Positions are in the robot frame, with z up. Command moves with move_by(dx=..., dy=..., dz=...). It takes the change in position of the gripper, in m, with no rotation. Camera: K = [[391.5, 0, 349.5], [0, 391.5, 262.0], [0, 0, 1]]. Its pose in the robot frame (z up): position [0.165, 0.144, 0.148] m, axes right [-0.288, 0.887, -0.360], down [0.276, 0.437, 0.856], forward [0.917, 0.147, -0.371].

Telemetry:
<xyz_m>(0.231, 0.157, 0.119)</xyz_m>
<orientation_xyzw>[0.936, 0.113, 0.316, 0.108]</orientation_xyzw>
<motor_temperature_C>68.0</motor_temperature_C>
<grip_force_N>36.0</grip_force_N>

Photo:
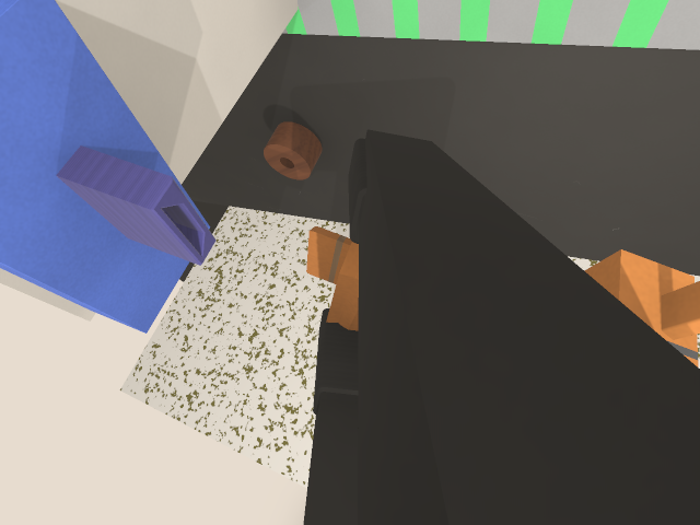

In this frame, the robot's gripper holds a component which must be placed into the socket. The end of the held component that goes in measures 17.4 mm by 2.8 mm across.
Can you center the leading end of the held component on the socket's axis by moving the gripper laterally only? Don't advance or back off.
move_by(dx=0.006, dy=0.002, dz=0.002)
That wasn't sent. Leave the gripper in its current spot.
move_by(dx=0.000, dy=0.000, dz=0.000)
